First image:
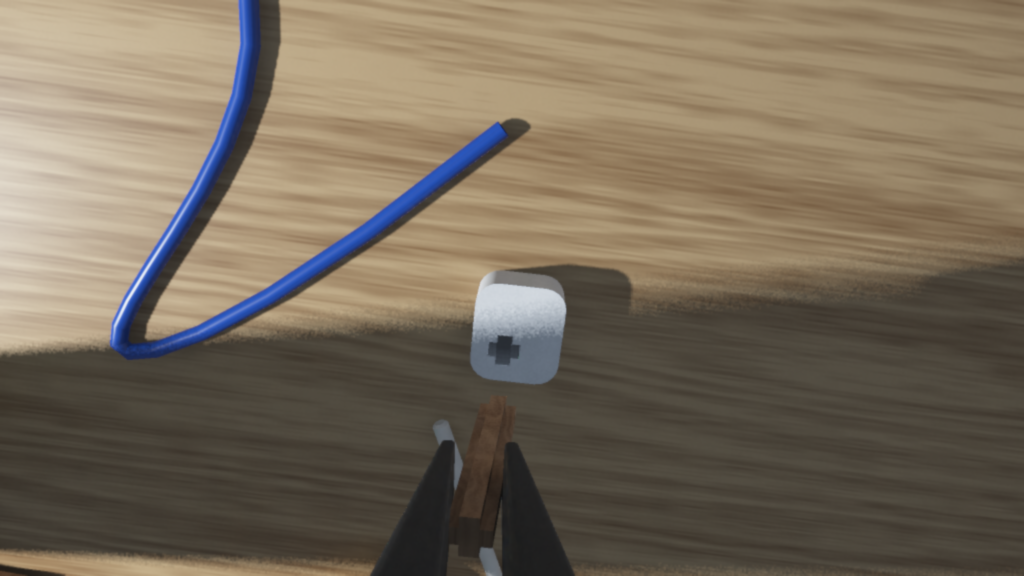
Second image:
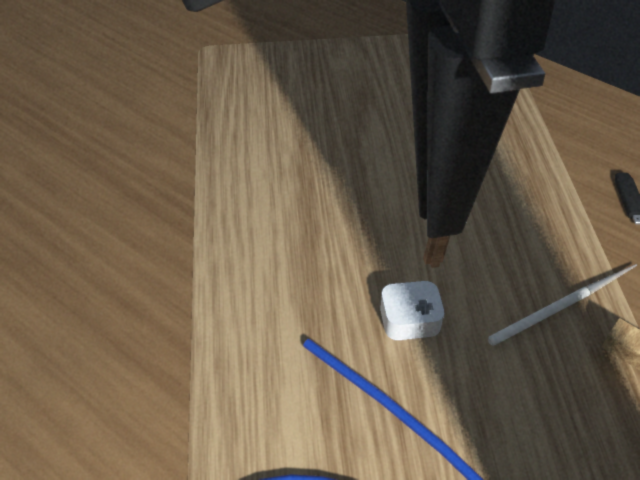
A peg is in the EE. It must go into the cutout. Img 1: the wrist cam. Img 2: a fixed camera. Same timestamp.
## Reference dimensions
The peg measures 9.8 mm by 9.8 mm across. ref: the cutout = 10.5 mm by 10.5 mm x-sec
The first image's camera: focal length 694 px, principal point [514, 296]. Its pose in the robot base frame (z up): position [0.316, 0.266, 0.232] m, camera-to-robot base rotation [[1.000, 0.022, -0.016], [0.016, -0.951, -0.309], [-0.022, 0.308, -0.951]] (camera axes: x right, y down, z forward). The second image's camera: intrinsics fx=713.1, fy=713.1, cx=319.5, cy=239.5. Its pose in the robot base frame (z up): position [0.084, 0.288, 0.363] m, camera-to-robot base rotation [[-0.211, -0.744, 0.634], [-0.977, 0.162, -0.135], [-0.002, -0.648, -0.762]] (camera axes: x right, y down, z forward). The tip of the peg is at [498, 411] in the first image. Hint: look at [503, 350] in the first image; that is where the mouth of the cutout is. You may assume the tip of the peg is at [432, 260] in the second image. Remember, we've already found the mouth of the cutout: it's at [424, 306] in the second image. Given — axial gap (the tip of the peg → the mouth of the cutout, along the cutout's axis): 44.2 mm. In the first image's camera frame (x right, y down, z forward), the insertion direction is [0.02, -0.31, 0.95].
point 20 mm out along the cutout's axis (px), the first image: [501, 375]
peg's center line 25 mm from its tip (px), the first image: [486, 461]
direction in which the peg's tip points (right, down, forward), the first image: [0.09, -0.33, 0.94]
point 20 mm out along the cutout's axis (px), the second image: [428, 286]
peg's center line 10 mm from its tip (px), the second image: [435, 249]
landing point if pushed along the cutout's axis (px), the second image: [424, 306]
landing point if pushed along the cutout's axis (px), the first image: [504, 350]
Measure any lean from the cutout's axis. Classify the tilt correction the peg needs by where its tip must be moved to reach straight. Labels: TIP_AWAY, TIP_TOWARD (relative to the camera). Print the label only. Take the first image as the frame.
TIP_AWAY
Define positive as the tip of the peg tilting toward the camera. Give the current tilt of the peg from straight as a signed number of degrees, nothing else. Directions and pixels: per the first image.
2
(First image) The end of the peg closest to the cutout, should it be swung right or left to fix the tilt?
It should be swung left.
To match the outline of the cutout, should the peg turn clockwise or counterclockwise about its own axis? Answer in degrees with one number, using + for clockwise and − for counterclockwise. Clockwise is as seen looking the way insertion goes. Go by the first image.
3
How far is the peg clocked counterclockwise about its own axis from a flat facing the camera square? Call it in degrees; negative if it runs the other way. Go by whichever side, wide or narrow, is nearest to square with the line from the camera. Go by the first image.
9
